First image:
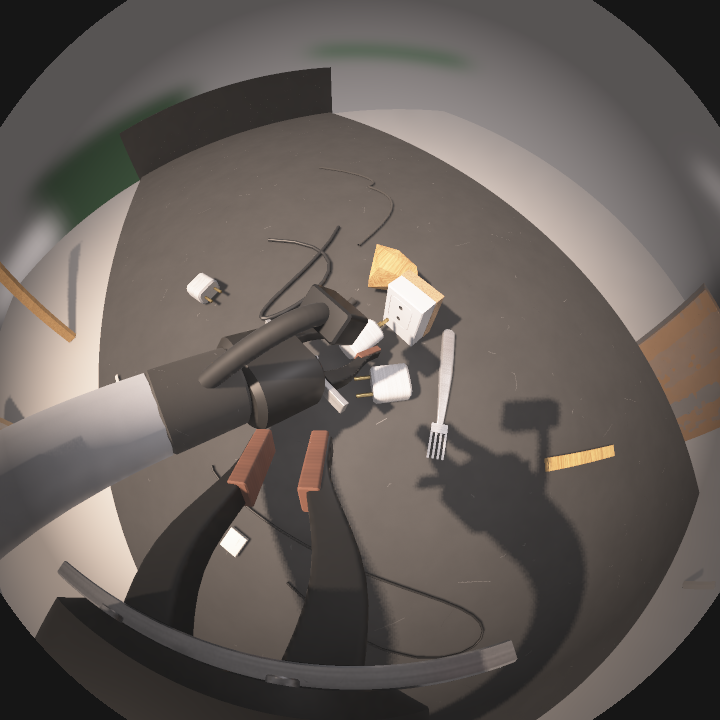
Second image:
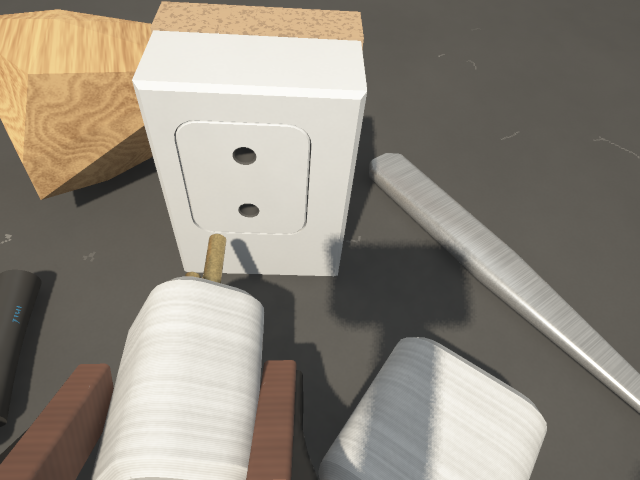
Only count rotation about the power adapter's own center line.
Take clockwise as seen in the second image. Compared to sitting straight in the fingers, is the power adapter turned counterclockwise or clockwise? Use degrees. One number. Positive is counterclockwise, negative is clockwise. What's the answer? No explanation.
-30
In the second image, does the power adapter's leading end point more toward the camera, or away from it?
Away
